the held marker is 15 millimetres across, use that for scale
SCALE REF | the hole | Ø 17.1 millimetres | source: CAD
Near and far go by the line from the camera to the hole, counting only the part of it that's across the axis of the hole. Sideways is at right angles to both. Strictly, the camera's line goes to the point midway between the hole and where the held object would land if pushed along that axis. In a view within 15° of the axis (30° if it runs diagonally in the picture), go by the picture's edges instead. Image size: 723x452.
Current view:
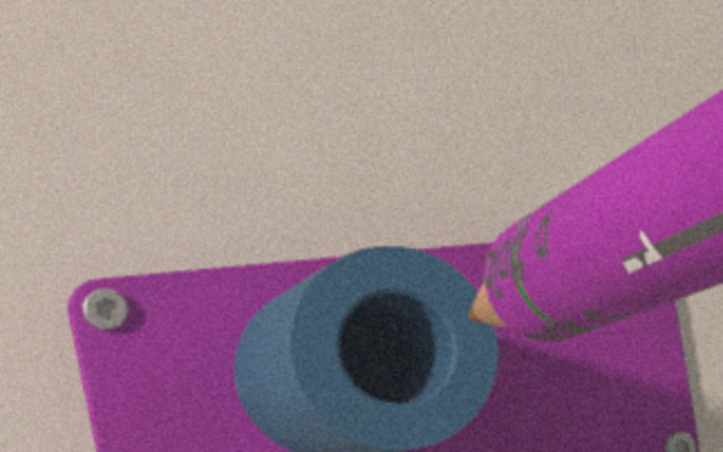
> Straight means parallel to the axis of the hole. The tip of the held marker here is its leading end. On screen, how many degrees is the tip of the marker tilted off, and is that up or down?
2°, down
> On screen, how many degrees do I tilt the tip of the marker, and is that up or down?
2°, up
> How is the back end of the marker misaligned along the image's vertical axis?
Tilted up
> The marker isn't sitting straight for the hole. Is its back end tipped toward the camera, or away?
Toward
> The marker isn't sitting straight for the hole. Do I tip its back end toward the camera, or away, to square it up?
Away
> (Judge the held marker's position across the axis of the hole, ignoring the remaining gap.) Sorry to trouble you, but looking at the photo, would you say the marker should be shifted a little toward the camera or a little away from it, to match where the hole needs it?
toward
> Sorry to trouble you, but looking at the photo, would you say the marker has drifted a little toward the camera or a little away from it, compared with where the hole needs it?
away
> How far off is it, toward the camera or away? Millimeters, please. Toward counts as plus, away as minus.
-4 mm
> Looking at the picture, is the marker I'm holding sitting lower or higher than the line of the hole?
higher
